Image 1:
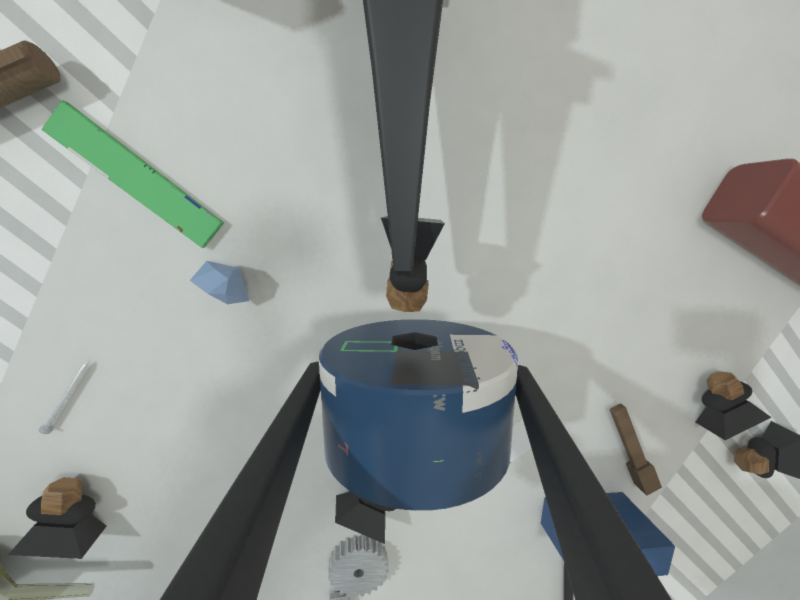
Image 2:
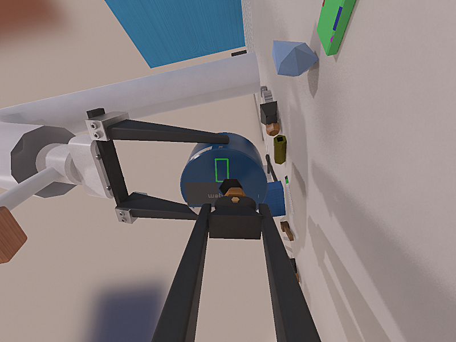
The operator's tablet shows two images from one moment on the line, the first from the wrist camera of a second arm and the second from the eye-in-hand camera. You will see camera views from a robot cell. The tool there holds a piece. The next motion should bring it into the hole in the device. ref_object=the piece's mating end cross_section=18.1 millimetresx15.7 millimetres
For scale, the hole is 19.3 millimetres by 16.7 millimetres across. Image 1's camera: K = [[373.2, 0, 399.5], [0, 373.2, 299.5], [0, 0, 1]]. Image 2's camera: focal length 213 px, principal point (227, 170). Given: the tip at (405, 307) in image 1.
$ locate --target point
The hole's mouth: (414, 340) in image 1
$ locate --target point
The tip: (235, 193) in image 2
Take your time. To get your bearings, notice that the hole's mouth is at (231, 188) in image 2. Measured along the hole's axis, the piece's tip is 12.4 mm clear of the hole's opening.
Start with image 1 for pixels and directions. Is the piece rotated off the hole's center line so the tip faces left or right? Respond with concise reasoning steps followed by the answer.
Tip at (405, 307)
10 mm back along its center line: (408, 283)
If it were straight, that would be at (405, 282)
The difference has a component of 2.3 px right
At about 2.57 px/mm, that's 2.3 / 2.57 = 0.9 mm
Its back end leans asin(0.9 / 10) = 5° that way, so its tip points left
Answer: left
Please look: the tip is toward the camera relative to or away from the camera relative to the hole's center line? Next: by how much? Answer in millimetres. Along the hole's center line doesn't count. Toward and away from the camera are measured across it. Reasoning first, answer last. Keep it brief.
Image 1: tip at (405, 307), hole at (414, 340)
Image 2: tip at (235, 193), hole at (231, 188)
Let g be the gap along the axis, d the offset away from image 1's camera, and s the offset to the right in image 1
s ≈ -3.5 mm
In image 1 it looks 12.8 mm out along the axis: 0.94 g + 0.34 d = 12.8
In image 2 it looks 3.4 mm across the axis (right is positive): 1.0 d + 0.05 s = 3.4
Solving: g = 12.3 mm, d = 3.6 mm
Answer: 3.6 mm away
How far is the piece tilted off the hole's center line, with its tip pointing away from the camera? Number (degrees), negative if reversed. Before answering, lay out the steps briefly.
If it were straight, the piece would be seen about 75° from end-on
It's seen about 74° from end-on
Its back end leans 75 - 74 = 1° toward the camera, so its tip points away from the camera
Answer: 1
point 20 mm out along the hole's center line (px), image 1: (415, 290)
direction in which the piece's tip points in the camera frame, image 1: [-0.09, 0.96, 0.25]
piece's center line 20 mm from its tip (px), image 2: (235, 211)
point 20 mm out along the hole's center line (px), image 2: (230, 202)
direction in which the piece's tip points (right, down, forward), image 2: [0.04, -0.54, 0.84]
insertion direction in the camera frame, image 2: [0.03, -0.47, 0.88]
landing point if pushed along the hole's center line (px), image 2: (235, 184)
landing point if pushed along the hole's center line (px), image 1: (405, 337)
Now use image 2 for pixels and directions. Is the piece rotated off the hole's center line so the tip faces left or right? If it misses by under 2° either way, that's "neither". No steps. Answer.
neither
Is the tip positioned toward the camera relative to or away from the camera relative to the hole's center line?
toward
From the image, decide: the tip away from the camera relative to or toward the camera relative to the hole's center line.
toward
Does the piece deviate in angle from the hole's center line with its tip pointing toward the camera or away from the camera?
toward
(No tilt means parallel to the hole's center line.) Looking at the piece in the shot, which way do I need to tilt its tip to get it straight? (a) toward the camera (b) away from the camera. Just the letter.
b
